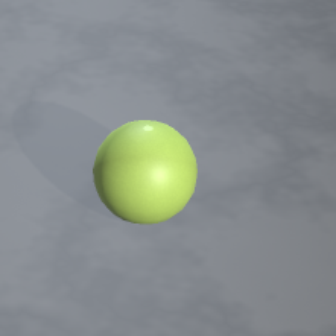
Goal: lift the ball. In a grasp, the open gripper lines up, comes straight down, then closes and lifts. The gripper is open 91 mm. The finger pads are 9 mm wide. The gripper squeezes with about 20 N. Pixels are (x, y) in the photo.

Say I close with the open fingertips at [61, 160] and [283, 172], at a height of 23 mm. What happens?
It's held firmly, and lifts cleanly.
